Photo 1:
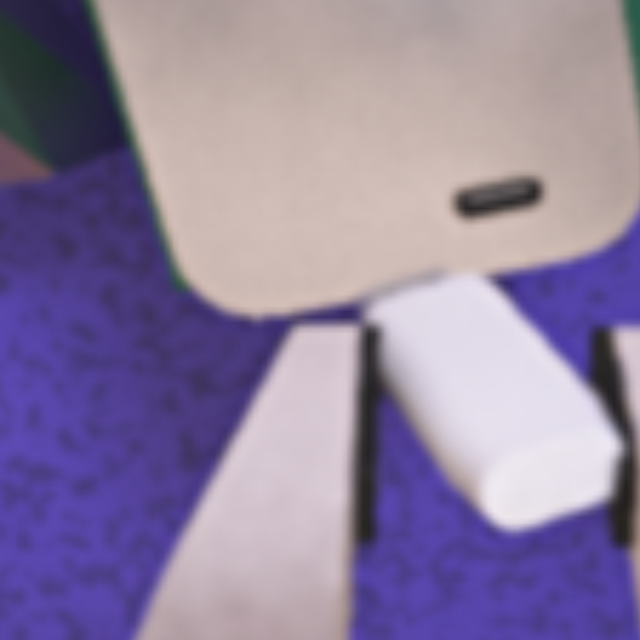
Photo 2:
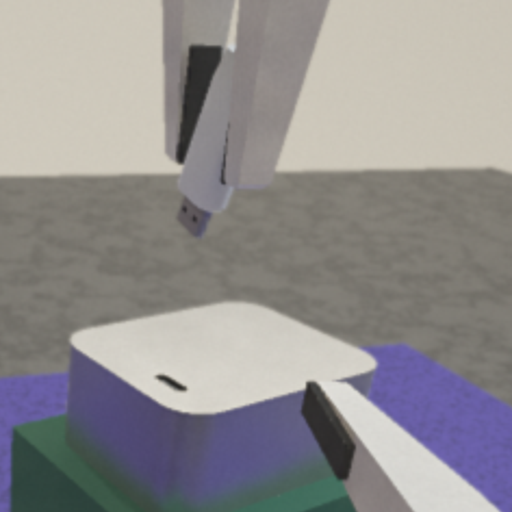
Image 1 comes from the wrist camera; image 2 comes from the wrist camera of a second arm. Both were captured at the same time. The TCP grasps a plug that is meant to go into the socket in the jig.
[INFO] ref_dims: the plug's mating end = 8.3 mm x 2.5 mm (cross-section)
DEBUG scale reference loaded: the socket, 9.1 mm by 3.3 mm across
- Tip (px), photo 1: (404, 289)
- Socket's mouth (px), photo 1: (498, 197)
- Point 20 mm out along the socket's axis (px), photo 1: (507, 288)
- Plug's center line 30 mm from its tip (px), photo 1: (530, 449)
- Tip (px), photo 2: (189, 228)
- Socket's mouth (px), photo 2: (171, 383)
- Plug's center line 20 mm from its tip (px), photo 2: (223, 134)
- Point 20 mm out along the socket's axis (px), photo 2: (182, 291)
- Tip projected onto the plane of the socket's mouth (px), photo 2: (172, 363)
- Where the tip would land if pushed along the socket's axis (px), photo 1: (405, 151)
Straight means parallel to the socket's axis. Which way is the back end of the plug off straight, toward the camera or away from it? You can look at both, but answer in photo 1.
Toward the camera, by 3°.
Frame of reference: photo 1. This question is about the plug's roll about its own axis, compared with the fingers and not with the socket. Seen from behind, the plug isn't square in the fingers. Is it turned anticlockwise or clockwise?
anticlockwise
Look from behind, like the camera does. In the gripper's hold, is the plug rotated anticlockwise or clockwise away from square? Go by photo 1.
It's rotated anticlockwise by 12 degrees.
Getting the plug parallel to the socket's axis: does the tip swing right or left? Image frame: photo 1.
Right
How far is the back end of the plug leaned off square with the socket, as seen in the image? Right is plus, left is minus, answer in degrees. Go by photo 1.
17°
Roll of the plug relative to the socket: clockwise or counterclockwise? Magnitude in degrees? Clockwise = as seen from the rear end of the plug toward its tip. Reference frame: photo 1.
Clockwise, 1°
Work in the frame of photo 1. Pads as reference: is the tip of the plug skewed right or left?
Left
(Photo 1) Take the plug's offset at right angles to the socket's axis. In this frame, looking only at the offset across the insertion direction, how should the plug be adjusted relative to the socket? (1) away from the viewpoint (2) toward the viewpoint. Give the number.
1
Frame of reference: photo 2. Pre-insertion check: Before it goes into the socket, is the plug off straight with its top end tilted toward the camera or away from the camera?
Its top end is tilted 13° toward the camera.
